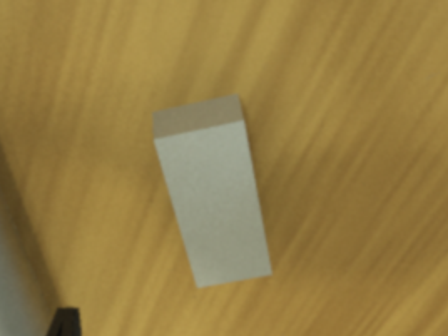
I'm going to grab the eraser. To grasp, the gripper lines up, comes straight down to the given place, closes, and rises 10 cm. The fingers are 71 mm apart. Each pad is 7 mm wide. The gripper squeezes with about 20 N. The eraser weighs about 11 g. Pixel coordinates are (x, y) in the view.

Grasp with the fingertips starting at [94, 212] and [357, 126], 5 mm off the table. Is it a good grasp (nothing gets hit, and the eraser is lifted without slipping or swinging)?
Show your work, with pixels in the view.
Way in: clear.
The fingers overlap it by 6 mm from their tips.
Width at the pads: 22 mm
Once gripped, the pads press on it about 10° from head-on.
Weight: about 11 g
Center of mass: [215, 198], 8 mm horizontally from the middle of where it's gripped
The pads can hold that.
Answer: Yes
